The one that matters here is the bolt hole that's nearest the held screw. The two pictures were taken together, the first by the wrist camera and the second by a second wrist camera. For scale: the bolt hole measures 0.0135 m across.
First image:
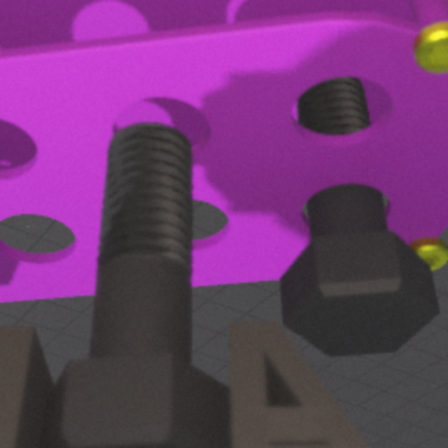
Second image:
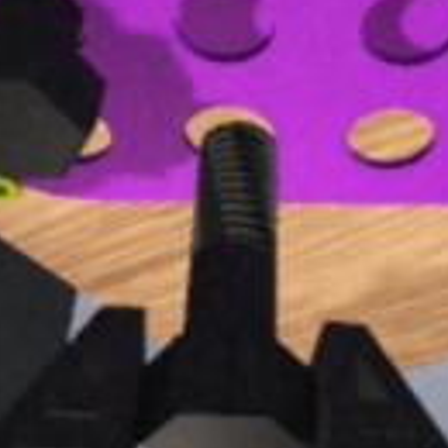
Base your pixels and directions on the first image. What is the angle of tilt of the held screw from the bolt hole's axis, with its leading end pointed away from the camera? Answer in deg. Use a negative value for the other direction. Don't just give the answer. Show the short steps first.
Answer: Leading end at (150, 149)
30 mm back along its center line: (141, 343)
If it were straight, that would be at (141, 343)
The difference has a component of 0.0 px nearer to the camera
At about 4.38 px/mm, that's 0.0 / 4.38 = 0.0 mm
Its back end leans asin(0.0 / 30) = 0° that way
Answer: 0
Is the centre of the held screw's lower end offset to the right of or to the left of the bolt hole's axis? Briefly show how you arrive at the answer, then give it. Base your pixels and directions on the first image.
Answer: Leading end at (150, 149), bolt hole at (161, 131)
Gap along the axis ≈ 2.3 mm
Pushed straight in, it lands at (150, 136)
Its miss has a component of 10.4 px to the left
Scale that way ≈ 7.24 px/mm
Offset = 10.4 / 7.24 = 1.4 mm
Answer: Left
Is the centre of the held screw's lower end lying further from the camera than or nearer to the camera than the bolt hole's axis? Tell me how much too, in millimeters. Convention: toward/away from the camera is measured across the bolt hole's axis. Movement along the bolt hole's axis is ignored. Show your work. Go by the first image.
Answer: The first image: leading end at (150, 149), bolt hole at (161, 131)
The second image: leading end at (239, 146), bolt hole at (229, 138)
Let g be the gap along the axis, d the offset away from the first image's camera, and s the offset to the right in the first image
s ≈ -1.4 mm
In the first image it looks 2.4 mm out along the axis: 0.73 g + 0.68 d + 0.01 s = 2.4
In the second image it looks 1.1 mm out along the axis: 0.73 g - 0.68 d - 0.1 s = 1.1
Solving: g = 2.3 mm, d = 1.1 mm
Answer: Further, 1.1 mm
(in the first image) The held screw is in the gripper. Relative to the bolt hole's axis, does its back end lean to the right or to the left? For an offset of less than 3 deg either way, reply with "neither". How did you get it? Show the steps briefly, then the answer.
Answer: Leading end at (150, 149)
30 mm back along its center line: (141, 343)
If it were straight, that would be at (141, 343)
The difference has a component of 0.0 px to the left
At about 8.71 px/mm, that's 0.0 / 8.71 = 0.0 mm
Its back end leans asin(0.0 / 30) = 0° that way
Answer: neither
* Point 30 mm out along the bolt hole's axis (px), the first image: (154, 321)
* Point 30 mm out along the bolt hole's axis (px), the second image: (218, 310)
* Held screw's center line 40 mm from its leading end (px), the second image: (226, 399)
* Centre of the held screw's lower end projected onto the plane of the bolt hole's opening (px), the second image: (239, 135)
